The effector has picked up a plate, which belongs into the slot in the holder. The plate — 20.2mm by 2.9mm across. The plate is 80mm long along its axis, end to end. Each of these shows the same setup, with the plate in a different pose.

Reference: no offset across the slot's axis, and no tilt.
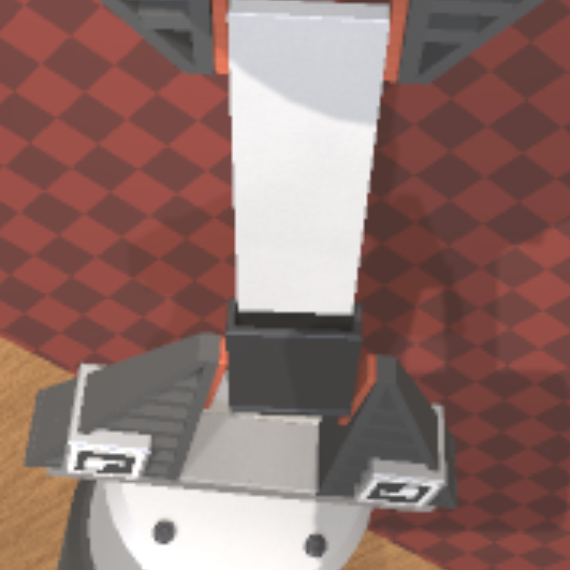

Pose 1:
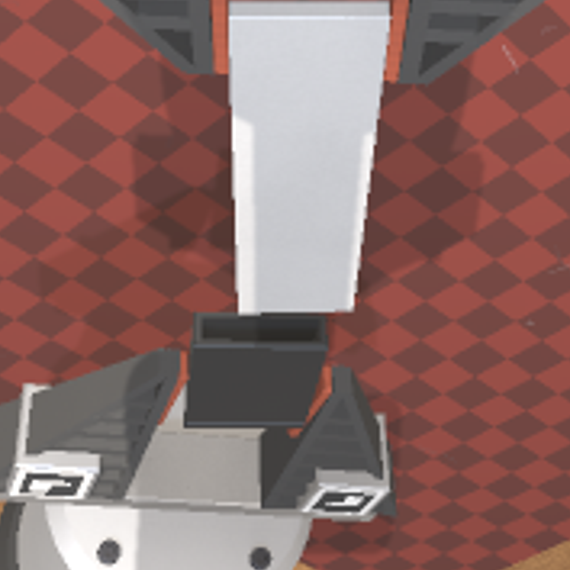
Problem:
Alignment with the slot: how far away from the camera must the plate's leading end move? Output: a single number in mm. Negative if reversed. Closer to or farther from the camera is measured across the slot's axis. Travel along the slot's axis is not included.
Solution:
-1

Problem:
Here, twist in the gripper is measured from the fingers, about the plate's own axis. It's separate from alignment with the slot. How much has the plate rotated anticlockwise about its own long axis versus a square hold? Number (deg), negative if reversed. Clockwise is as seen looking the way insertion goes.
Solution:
3.8

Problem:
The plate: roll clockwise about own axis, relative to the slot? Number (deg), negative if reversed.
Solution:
0.5
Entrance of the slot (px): (261, 329)
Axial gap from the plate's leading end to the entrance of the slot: 9 mm

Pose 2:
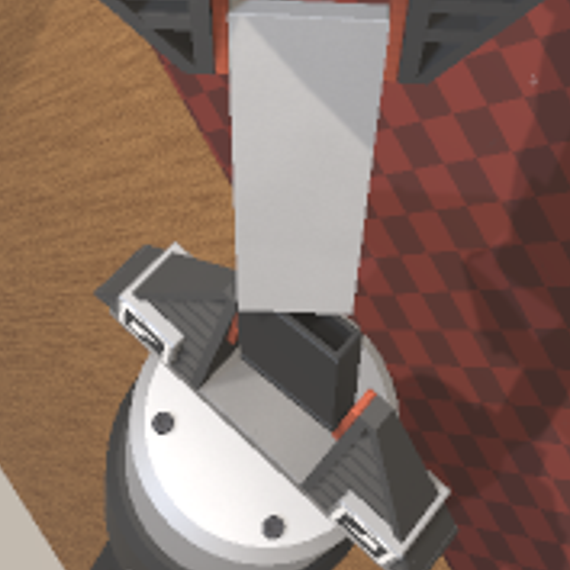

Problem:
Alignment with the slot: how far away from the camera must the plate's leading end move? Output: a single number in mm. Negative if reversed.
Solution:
0

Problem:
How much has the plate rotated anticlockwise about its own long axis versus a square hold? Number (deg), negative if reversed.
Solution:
0.0

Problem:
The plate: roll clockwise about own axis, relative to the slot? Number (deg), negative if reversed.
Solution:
-38.2
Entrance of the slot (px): (297, 305)
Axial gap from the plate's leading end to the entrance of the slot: 1 mm

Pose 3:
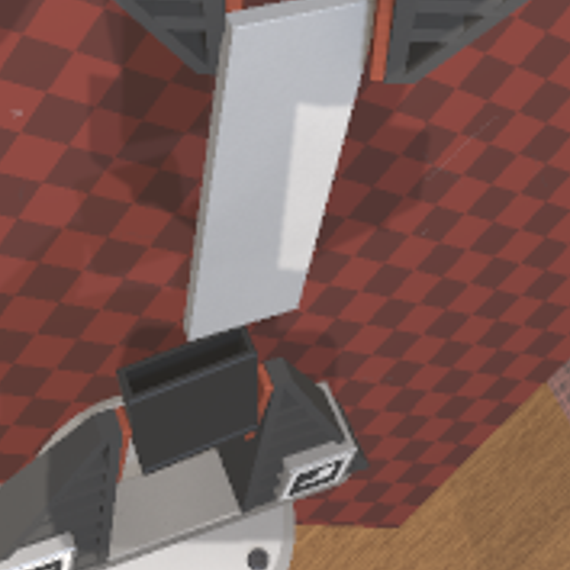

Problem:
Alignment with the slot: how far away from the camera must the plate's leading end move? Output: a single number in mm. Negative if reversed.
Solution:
-2

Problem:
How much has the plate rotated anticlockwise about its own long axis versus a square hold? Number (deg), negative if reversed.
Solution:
24.4

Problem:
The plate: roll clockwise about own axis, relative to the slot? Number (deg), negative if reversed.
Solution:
1.0
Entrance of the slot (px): (187, 361)
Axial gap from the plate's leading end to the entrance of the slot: 11 mm

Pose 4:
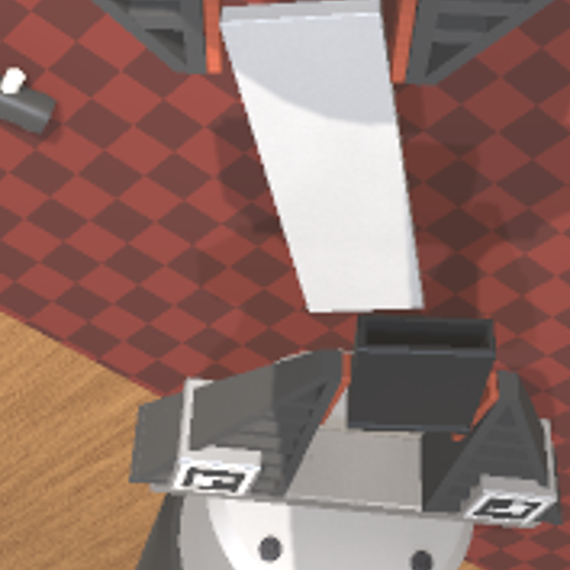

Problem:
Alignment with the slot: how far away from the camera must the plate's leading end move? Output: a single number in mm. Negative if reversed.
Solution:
-2

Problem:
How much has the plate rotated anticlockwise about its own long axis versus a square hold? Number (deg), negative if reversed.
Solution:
0.0

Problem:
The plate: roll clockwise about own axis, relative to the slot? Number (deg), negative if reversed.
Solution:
0.0
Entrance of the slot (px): (426, 333)
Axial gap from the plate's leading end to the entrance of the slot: 2 mm

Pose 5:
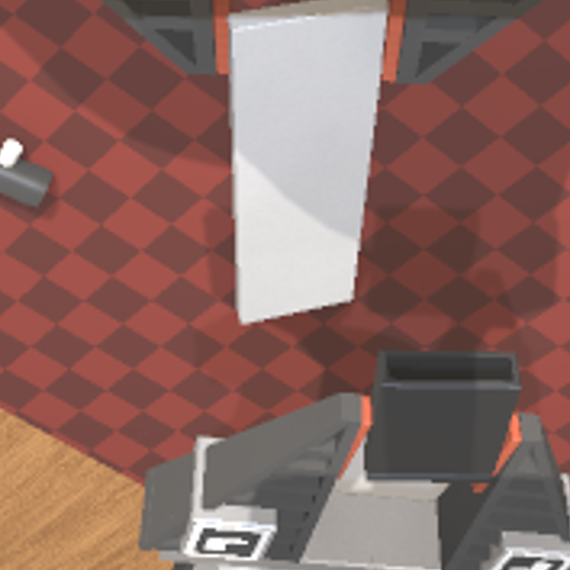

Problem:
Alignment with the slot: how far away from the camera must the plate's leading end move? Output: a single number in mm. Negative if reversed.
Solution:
-7

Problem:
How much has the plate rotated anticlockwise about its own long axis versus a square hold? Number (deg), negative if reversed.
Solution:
16.1

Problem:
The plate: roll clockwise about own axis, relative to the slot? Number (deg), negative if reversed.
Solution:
-14.6
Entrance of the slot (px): (449, 368)
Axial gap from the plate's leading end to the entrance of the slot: 2 mm

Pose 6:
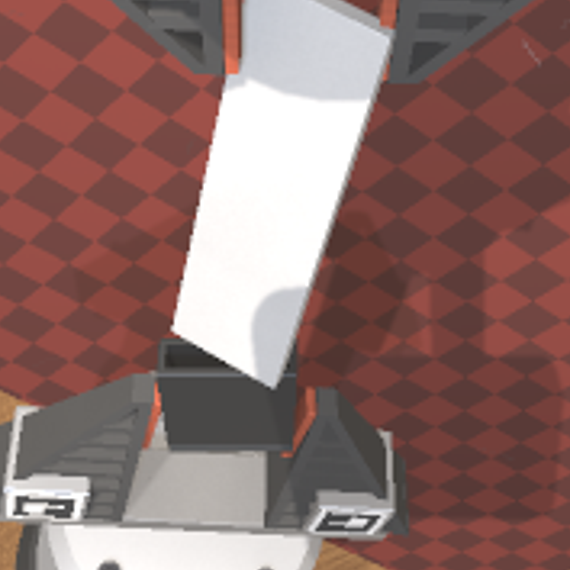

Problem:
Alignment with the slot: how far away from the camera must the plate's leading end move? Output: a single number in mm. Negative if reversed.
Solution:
3

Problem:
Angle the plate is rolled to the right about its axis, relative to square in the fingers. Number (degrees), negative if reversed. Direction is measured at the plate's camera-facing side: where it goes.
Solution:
-25.6

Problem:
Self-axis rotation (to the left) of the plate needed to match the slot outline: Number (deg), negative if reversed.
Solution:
-28.8
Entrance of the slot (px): (227, 356)
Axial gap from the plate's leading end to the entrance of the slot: 7 mm

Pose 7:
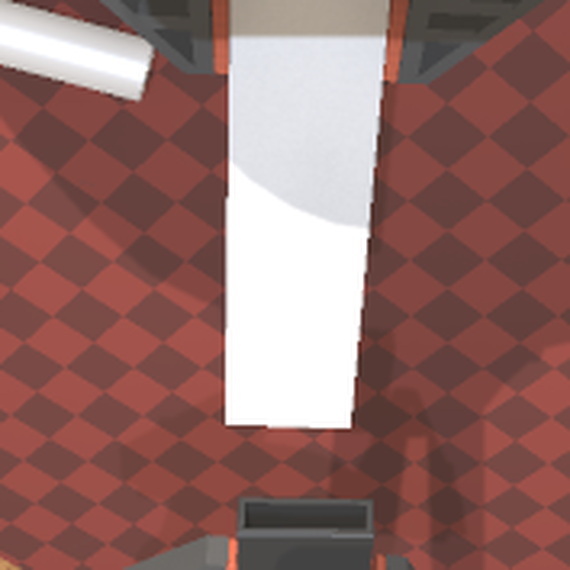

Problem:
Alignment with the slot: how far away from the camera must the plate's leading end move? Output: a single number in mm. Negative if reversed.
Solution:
-1

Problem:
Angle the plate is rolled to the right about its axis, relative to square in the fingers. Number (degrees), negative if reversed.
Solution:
0.0

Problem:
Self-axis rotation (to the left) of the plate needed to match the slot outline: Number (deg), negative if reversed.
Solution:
-0.9
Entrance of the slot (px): (305, 516)
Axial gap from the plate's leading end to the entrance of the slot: 29 mm
